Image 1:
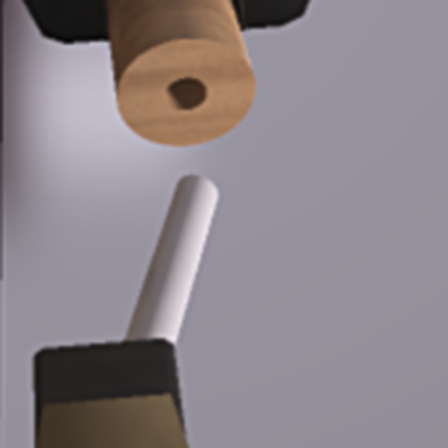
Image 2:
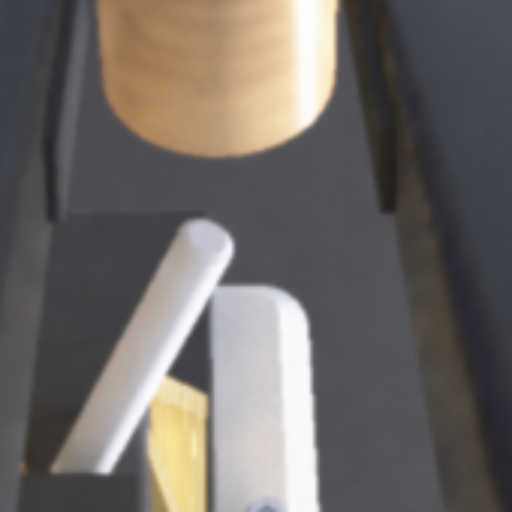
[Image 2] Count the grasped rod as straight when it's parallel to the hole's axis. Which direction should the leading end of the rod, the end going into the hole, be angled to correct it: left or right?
left
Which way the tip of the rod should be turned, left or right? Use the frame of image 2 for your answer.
It should be turned to the left.
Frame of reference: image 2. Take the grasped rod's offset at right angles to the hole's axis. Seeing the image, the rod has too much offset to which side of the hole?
The left
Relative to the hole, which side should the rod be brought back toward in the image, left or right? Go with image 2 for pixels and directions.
Right
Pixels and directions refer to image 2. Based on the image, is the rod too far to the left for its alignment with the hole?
Yes
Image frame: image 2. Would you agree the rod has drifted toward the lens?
Yes
